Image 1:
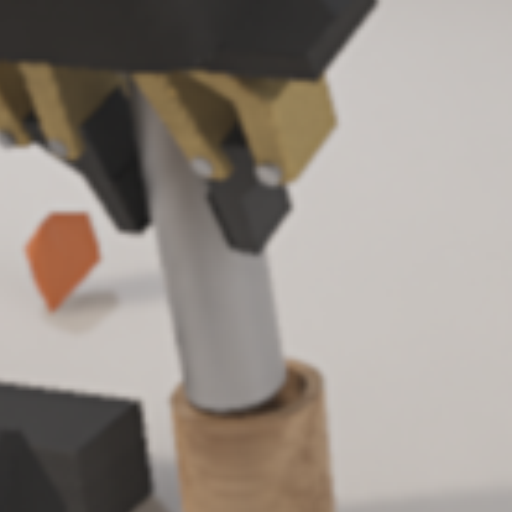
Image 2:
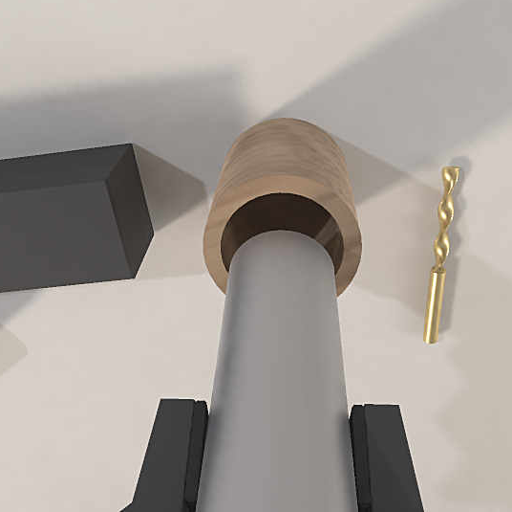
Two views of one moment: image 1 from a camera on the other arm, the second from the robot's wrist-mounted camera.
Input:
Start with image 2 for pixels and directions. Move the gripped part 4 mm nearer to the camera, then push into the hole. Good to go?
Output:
No. Swing the gripped part's back end 6° nearer to the camera, pivoting on its leading end. Then make that move, and guide it straight in.
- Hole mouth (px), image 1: (247, 389)
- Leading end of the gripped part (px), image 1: (236, 388)
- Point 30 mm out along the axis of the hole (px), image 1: (234, 266)
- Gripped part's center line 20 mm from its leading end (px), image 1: (223, 309)
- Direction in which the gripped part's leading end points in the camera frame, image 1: [0.09, 0.93, 0.36]
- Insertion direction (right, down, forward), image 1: [0.06, 0.96, 0.27]
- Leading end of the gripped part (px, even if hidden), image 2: (281, 269)
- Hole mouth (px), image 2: (281, 249)
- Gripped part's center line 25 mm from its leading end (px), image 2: (280, 346)
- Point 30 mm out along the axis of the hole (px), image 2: (278, 328)
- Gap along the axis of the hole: 2 mm
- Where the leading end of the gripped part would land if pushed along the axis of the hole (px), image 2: (281, 265)
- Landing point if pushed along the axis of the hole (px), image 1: (237, 397)

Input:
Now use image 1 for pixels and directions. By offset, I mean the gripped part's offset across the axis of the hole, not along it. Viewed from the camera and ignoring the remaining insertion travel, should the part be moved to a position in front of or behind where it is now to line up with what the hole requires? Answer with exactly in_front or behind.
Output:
behind

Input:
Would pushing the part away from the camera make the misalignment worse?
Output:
No
